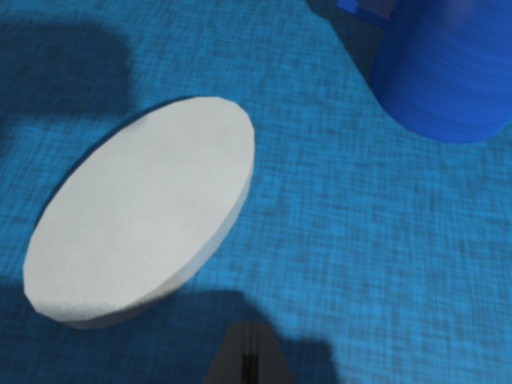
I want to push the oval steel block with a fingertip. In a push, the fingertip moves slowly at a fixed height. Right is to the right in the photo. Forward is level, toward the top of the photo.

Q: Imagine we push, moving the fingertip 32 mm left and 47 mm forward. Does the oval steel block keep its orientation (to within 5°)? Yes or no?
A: Yes
